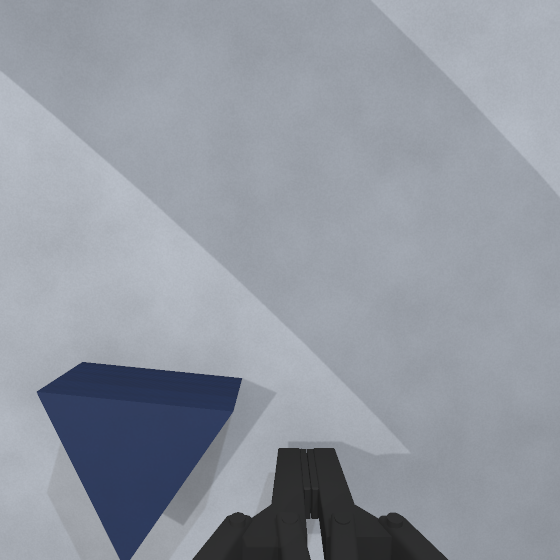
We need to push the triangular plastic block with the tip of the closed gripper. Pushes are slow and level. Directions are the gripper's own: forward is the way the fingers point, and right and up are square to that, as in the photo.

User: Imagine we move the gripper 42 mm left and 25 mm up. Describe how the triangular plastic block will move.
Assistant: It slides, and turns counterclockwise by about 30° (seen from above).
